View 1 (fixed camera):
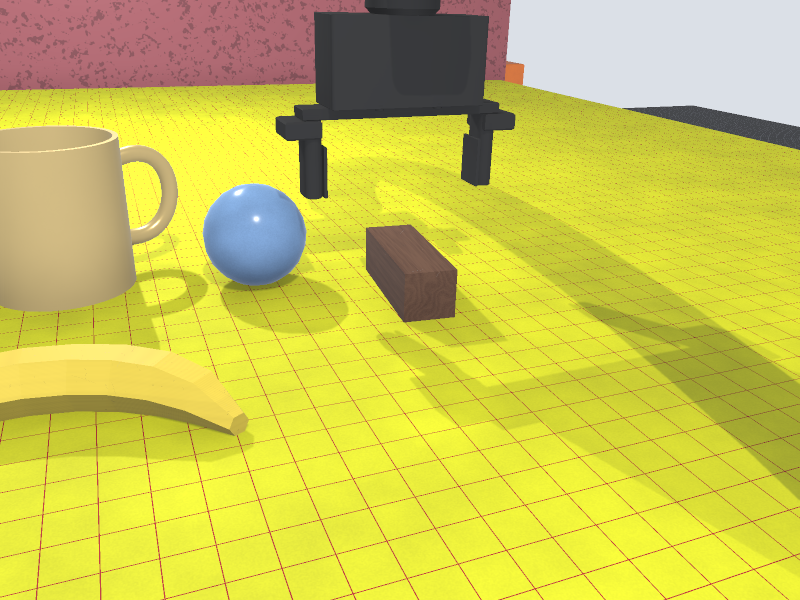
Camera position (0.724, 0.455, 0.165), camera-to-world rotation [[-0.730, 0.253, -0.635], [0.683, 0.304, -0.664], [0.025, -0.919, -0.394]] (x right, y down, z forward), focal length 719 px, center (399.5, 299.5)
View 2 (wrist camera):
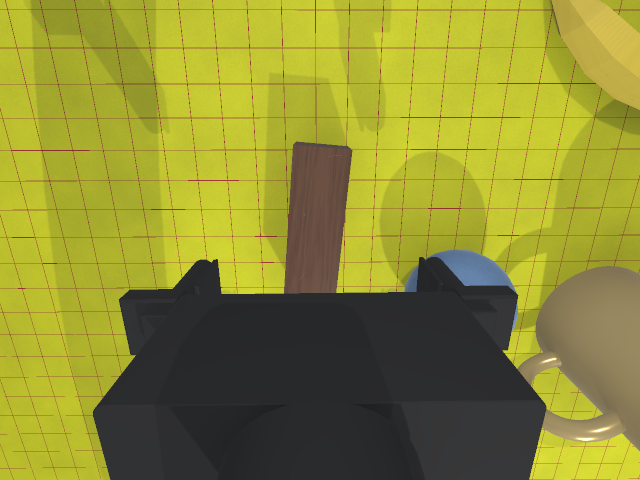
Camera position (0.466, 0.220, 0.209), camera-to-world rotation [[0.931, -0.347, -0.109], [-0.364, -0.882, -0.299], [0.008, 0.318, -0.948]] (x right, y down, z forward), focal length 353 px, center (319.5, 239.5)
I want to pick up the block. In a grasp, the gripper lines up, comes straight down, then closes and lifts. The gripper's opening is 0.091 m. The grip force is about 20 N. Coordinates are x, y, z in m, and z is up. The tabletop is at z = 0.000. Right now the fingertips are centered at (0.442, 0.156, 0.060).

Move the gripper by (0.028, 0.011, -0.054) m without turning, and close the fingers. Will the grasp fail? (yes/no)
no

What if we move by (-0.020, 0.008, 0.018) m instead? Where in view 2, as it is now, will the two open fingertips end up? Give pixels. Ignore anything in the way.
(155, 295) and (376, 292)

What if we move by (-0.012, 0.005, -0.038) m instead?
(214, 249) and (375, 247)

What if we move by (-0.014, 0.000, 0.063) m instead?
(122, 382) and (428, 379)

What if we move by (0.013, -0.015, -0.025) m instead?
(267, 274) and (436, 272)

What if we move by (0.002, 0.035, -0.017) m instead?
(199, 199) and (390, 197)

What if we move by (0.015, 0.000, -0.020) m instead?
(256, 251) and (434, 249)

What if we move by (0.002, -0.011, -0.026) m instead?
(245, 273) and (413, 271)
